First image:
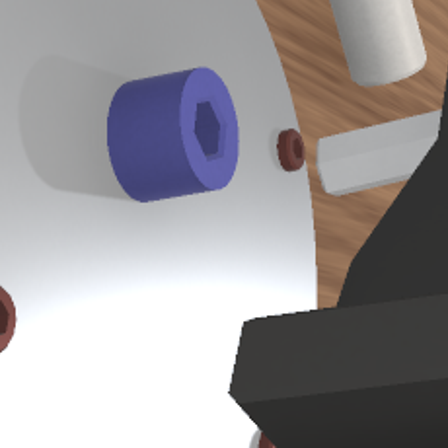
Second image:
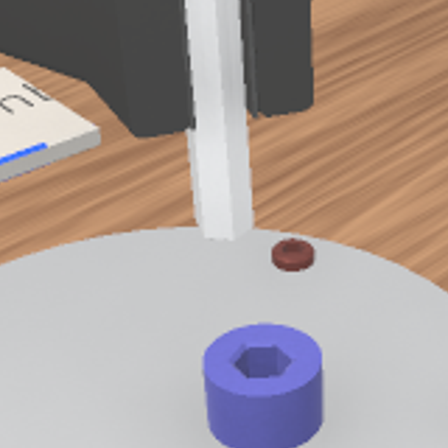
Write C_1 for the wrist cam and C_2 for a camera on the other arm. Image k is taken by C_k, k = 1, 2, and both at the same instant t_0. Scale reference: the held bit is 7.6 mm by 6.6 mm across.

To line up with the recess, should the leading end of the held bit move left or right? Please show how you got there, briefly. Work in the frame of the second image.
Leading end at [224, 226], recess at [262, 358]
Gap along the axis ≈ 16.3 mm
Pushed straight in, it lands at [232, 326]
Its miss has a component of 28.2 px left
Scale that way ≈ 7.53 px/mm
Offset = 28.2 / 7.53 = 3.7 mm
Answer: Right

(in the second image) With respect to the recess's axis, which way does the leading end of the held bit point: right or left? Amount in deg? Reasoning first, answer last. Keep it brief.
Leading end at [224, 226]
30 mm back along its center line: [207, 24]
If it were straight, that would be at [208, 11]
The difference has a component of 1.5 px left
At about 8.76 px/mm, that's 1.5 / 8.76 = 0.2 mm
Its rear end leans asin(0.2 / 30) = 0° that way
Answer: 0°

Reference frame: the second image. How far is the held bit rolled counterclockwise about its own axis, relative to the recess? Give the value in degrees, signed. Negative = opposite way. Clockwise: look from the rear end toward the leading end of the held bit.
-14

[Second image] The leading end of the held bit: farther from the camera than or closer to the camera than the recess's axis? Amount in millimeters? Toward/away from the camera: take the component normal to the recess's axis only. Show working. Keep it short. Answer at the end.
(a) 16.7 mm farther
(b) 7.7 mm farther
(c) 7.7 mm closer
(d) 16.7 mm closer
The second image: leading end at [224, 226], recess at [262, 358]
The first image: leading end at [324, 168], recess at [210, 127]
Let g be the gap along the axis, d the offset away from the second image's camera, and s the offset to the right in the second image
s ≈ -3.7 mm
In the second image it looks 17.6 mm out along the axis: 0.79 g + 0.61 d + 0.01 s = 17.6
In the first image it looks 12.5 mm out along the axis: 0.89 g - 0.38 d - 0.24 s = 12.5
Solving: g = 16.4 mm, d = 7.7 mm
Answer: b

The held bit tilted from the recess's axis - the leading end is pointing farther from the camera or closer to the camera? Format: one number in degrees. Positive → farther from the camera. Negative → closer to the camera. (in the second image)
6
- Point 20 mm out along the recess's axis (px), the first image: [356, 101]
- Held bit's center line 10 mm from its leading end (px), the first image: [403, 149]
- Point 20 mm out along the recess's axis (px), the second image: [255, 233]
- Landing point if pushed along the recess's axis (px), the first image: [202, 189]

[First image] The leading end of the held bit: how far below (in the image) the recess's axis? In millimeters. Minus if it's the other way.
7.4

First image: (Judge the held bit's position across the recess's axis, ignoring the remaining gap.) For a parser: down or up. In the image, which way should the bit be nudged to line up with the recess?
up

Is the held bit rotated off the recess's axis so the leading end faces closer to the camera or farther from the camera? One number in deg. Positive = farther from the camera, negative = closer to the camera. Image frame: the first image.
-5

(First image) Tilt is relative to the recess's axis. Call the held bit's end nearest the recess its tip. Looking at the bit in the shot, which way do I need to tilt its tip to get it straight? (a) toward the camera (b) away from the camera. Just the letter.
b
